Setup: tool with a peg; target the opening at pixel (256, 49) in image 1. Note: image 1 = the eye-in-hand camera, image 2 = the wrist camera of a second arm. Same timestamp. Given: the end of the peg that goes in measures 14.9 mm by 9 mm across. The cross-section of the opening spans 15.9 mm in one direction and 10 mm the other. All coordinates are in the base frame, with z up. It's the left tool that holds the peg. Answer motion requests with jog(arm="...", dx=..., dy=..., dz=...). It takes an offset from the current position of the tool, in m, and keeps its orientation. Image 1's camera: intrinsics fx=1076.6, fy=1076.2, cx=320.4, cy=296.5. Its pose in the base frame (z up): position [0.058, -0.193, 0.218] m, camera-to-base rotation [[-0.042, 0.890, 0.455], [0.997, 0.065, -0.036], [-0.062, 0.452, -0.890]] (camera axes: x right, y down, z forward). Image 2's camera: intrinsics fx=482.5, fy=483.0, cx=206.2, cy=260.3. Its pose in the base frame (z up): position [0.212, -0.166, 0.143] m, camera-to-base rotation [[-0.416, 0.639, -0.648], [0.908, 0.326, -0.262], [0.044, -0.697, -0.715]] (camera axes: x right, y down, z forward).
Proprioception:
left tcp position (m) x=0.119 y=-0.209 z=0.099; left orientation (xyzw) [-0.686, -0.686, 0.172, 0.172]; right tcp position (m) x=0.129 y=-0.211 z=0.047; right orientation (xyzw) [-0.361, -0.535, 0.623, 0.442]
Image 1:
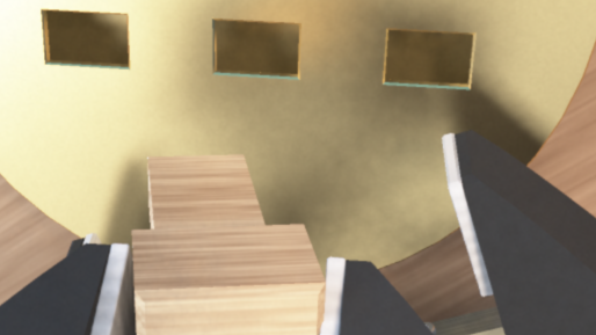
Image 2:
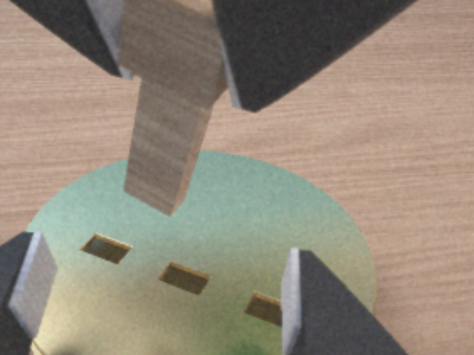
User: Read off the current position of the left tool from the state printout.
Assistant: x=0.119 y=-0.209 z=0.099

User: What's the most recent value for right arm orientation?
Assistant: [-0.361, -0.535, 0.623, 0.442]

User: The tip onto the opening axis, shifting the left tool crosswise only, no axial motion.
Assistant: jog(arm="left", dx=-0.011, dy=0.004, dz=0.000)
